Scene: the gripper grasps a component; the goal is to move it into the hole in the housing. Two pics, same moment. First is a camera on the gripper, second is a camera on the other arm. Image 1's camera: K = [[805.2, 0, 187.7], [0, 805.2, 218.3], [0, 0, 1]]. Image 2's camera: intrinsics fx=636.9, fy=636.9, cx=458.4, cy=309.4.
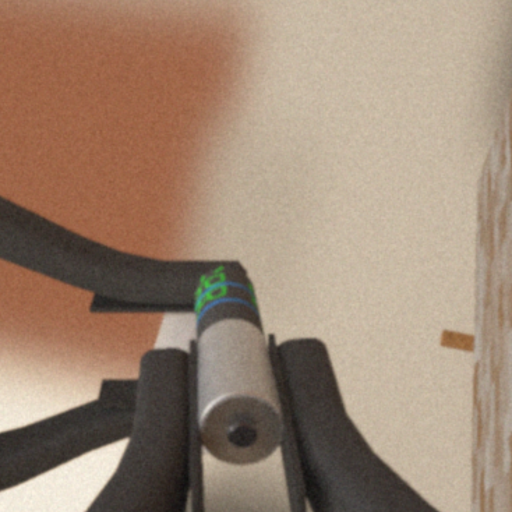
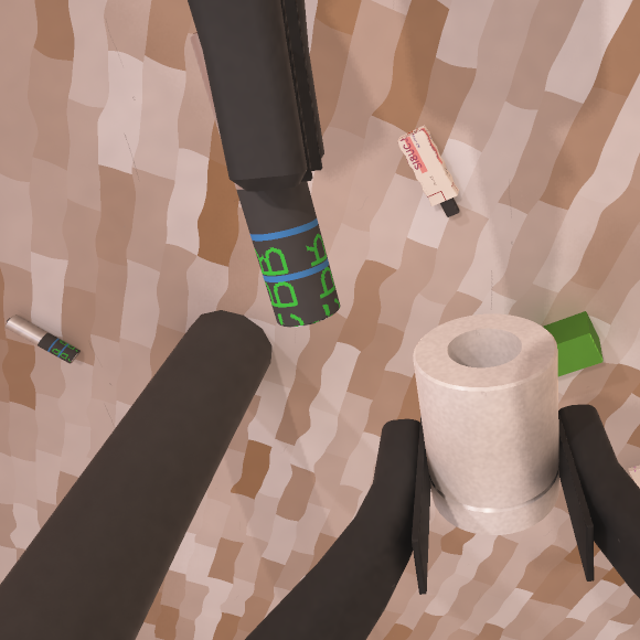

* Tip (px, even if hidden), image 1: (225, 294)
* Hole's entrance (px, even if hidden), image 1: (197, 408)
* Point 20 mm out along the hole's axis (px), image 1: (184, 477)
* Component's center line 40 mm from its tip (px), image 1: (239, 413)
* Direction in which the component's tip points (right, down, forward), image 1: [0.00, -0.29, 0.96]
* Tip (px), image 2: (309, 315)
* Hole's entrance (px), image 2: (484, 347)
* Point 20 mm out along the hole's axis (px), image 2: (475, 229)
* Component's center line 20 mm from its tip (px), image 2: (275, 196)
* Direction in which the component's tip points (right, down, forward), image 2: [0.18, 0.92, 0.34]
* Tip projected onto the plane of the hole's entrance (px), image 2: (315, 343)
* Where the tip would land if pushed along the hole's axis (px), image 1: (227, 280)

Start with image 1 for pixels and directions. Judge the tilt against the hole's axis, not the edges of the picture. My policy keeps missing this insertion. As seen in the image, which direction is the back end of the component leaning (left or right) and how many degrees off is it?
Right, 6 degrees

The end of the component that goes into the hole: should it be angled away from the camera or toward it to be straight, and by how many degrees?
Toward the camera, 7°

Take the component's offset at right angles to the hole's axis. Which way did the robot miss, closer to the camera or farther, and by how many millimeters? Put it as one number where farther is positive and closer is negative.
-29 mm

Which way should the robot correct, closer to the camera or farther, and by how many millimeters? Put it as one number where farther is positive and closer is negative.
+29 mm

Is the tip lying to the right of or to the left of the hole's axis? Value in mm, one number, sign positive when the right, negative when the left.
1
